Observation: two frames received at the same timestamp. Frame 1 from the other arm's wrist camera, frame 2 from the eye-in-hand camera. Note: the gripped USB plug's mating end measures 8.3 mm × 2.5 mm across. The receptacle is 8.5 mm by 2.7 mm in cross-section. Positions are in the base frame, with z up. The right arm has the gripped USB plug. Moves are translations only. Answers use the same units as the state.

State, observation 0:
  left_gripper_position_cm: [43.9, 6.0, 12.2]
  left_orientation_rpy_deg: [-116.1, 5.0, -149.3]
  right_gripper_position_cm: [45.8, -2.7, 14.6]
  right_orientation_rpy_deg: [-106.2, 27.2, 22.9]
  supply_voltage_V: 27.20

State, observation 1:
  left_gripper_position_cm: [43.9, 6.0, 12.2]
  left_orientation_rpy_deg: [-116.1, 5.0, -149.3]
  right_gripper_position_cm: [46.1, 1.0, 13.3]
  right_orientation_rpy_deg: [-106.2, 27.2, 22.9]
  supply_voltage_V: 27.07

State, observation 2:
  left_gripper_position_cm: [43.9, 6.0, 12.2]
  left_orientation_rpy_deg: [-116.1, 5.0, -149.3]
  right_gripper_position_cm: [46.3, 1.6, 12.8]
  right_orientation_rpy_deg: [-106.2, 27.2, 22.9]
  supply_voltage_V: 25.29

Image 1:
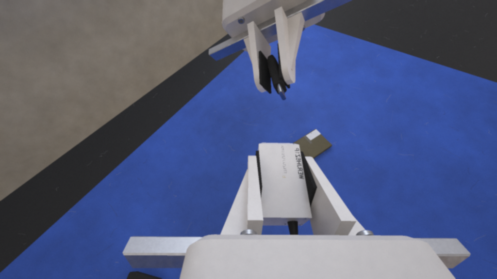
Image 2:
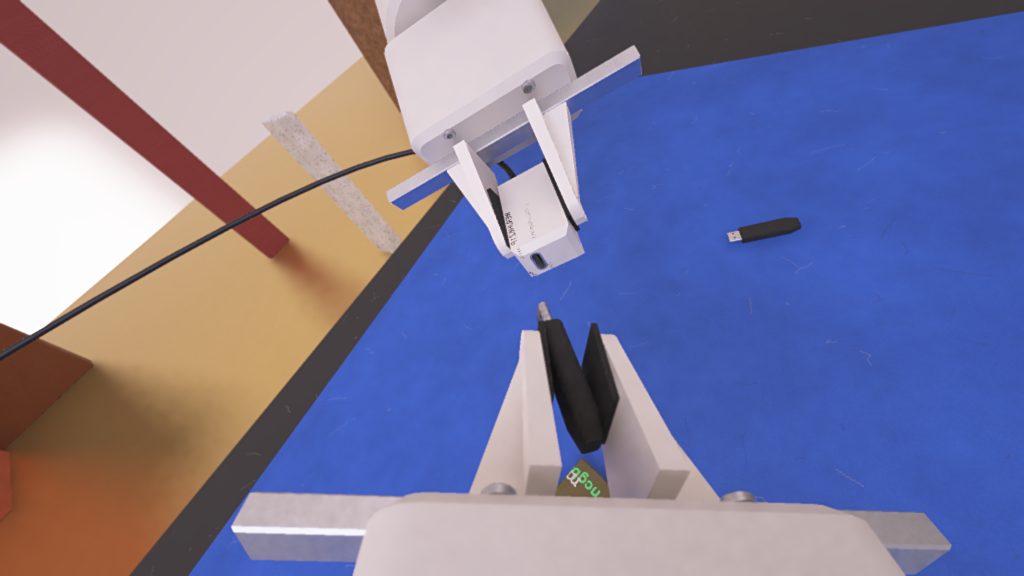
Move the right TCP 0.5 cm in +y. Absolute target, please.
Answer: [46.3, 2.1, 12.8]

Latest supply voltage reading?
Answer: 25.29 V
